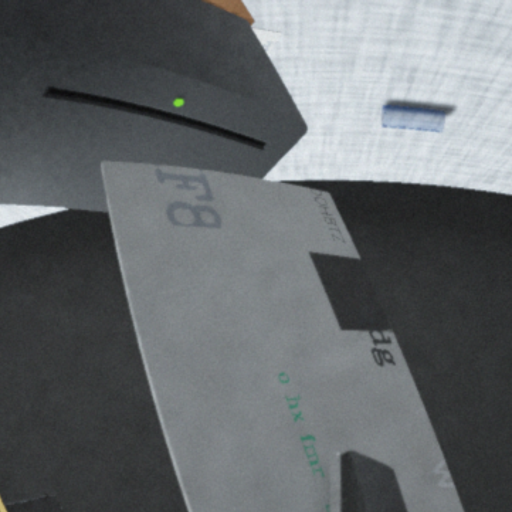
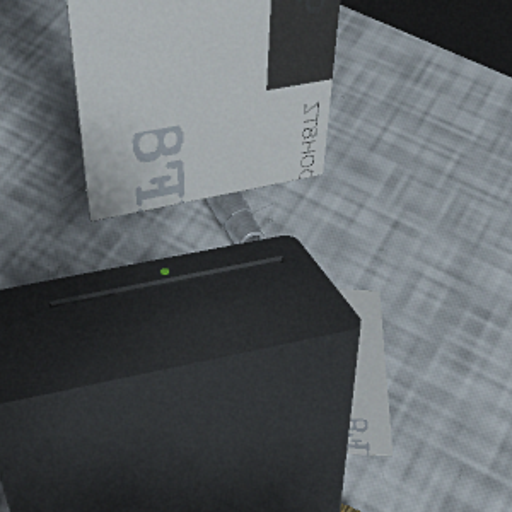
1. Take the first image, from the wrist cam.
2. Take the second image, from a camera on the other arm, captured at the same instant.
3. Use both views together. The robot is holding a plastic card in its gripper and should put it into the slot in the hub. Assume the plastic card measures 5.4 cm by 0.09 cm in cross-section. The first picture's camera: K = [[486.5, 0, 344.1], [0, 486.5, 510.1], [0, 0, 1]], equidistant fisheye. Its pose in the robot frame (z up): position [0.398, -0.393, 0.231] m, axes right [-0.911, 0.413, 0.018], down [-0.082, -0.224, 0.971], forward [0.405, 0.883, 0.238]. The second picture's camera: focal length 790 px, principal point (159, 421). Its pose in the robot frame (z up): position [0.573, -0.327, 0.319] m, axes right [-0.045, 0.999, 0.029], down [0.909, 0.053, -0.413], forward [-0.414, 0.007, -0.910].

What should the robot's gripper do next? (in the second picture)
Swing the plastic card's back end 2° to the left, pivoting on its tip. Turn it 6° clockwise, as seen from its back end. Shift the plastic card 10.2 mm to the left and 3.3 mm nearer to the camera. Then guide it straight in.
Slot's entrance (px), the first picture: (168, 116)
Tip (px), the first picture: (229, 174)
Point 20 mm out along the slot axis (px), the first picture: (183, 171)
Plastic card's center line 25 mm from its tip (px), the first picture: (263, 265)
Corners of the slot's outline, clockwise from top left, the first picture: (52, 89), (265, 143), (261, 147), (49, 95)
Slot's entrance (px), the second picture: (169, 281)
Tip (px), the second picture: (210, 196)
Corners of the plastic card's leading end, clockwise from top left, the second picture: (96, 218), (315, 174), (317, 176), (97, 220)
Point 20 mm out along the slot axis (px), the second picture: (162, 200)
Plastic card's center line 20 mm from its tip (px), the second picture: (210, 103)
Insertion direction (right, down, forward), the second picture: [0.08, 0.75, 0.66]
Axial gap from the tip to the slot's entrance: 18.4 mm
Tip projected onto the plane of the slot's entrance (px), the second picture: (212, 270)
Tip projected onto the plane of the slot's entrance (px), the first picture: (211, 125)
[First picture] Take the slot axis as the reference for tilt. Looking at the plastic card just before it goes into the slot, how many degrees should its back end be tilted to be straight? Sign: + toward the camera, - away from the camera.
+2°
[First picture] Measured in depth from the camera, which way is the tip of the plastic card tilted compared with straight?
Toward the camera
